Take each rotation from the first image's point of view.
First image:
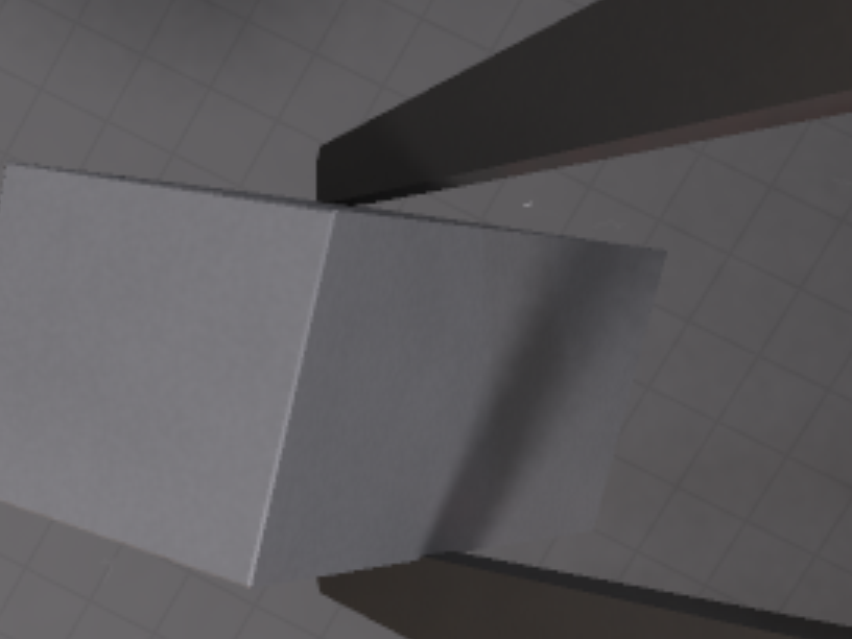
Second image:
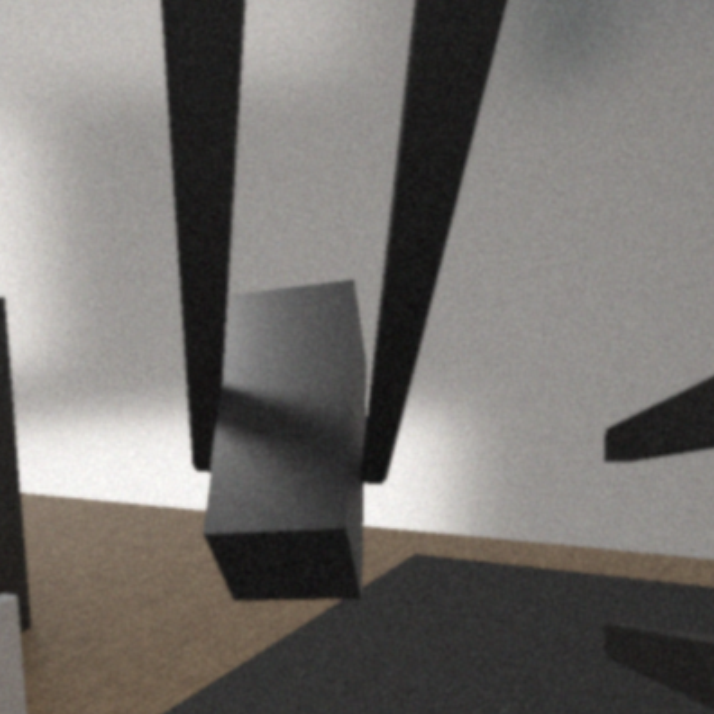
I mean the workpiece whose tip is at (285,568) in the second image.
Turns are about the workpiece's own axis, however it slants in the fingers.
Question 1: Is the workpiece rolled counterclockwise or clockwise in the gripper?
Clockwise

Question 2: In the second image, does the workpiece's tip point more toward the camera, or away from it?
Toward

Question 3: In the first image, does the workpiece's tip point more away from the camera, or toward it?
Away
